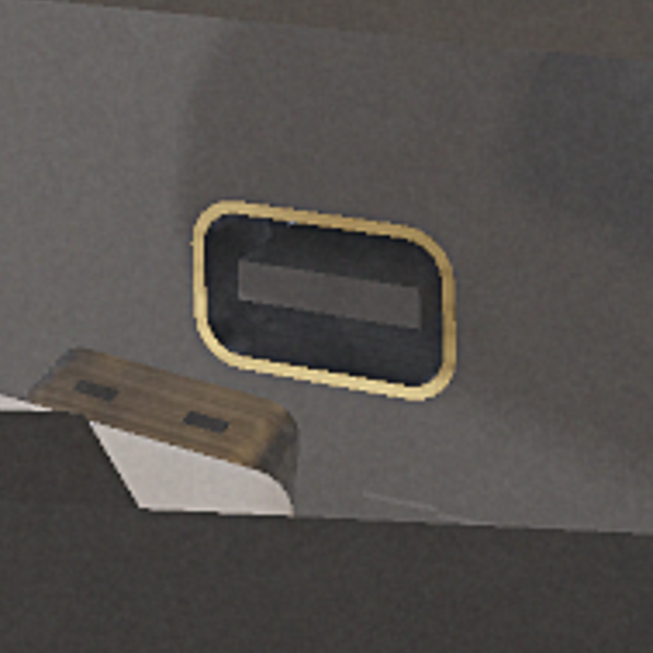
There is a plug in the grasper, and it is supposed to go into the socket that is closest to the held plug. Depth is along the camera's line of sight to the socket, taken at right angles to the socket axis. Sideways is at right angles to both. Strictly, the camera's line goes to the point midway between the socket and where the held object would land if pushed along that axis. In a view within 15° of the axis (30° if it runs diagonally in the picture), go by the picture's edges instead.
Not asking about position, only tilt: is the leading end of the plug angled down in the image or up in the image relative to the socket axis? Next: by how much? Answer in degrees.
up, 8 deg
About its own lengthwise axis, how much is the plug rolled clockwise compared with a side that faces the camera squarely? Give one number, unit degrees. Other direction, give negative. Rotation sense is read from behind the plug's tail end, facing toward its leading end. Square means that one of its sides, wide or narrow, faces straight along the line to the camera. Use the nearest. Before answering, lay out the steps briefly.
Across its leading end, its midline runs from [54, 401] to [297, 473]
Square to the camera, that would run from [72, 352] to [277, 523]
So it's rolled about 28° counterclockwise
=> -28
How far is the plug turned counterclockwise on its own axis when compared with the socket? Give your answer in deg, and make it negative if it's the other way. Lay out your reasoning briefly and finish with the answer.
Across its leading end, its midline runs from [54, 401] to [297, 473]
Matched to the socket, that would run from [54, 419] to [297, 454]
So it's rolled about 9° clockwise
=> -9
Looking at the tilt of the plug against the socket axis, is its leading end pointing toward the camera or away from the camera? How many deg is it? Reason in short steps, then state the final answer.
Leading end at [173, 436]
10 mm back along its center line: [103, 527]
If it were straight, that would be at [82, 505]
The difference has a component of 3.3 px toward the camera
At about 15.6 px/mm, that's 3.3 / 15.6 = 0.2 mm
Its tail end leans asin(0.2 / 10) = 1° that way, so its leading end points away from the camera
=> away, 1 deg
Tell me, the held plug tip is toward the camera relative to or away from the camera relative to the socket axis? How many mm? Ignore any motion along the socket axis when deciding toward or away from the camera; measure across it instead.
away, 4.9 mm
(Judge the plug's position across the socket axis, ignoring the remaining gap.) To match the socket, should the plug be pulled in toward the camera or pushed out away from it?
Pulled in
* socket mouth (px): [320, 298]
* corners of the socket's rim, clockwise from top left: [202, 207], [441, 243], [445, 393], [207, 350]
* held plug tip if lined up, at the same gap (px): [219, 372]
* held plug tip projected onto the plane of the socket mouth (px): [276, 359]
